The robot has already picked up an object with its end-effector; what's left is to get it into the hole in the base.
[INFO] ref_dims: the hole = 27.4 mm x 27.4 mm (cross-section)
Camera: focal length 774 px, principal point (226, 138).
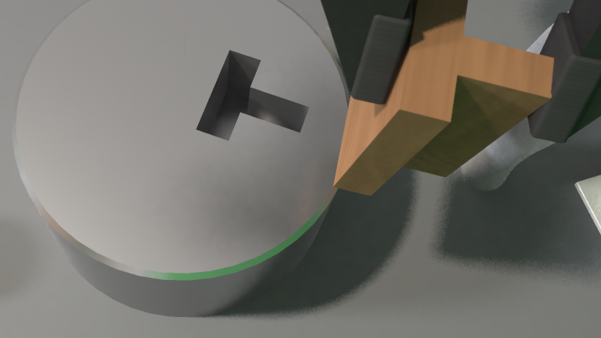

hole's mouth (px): (258, 104)
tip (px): (395, 148)
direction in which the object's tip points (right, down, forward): [-0.09, 0.31, 0.95]
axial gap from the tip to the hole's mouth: 19.0 mm
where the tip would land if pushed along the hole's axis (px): (379, 176)
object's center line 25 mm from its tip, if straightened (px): (421, 103)
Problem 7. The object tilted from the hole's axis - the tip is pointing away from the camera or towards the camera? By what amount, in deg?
4.4 degrees away
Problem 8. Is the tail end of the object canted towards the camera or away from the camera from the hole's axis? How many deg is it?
4.4 degrees towards
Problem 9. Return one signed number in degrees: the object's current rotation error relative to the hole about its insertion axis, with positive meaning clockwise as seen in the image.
-7.4
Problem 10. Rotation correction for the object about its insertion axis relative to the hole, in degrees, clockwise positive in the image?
+7.4
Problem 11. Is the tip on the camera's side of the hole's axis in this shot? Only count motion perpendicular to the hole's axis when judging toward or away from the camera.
yes
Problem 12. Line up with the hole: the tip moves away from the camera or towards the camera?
away
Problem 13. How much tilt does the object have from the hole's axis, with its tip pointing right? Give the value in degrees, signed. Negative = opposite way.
-5.1
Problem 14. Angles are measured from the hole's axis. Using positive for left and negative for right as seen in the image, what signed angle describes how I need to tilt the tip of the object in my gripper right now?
-5.1°
